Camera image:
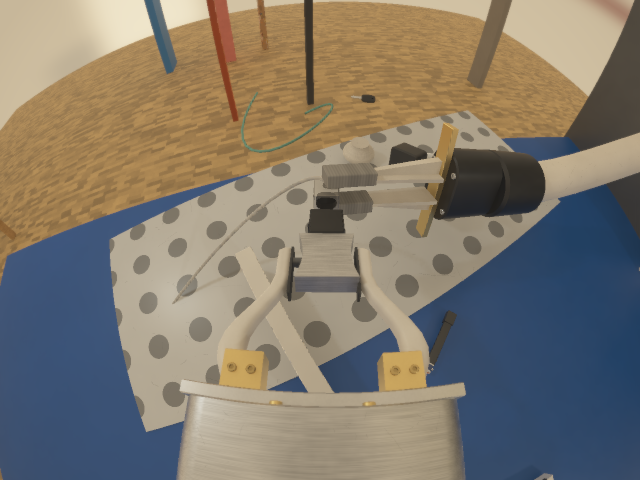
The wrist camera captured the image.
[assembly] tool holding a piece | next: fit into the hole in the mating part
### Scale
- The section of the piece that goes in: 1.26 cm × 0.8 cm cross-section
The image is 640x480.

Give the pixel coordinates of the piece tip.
(326, 213)
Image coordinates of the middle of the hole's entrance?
(326, 203)
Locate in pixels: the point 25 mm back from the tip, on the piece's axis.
(326, 236)
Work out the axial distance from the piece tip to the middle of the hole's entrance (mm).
8.0
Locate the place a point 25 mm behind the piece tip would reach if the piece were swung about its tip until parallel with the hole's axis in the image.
(326, 238)
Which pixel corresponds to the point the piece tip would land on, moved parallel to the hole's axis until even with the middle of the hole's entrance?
(326, 206)
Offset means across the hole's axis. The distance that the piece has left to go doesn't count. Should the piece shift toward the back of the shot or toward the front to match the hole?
Toward the front
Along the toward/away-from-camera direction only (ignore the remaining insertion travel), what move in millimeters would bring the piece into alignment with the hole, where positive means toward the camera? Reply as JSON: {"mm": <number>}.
{"mm": 2.2}
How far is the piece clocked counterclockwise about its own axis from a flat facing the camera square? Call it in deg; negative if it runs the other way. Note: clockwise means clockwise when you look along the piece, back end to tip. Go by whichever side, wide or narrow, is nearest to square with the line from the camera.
-1
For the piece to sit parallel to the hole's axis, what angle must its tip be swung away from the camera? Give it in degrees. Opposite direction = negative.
-4
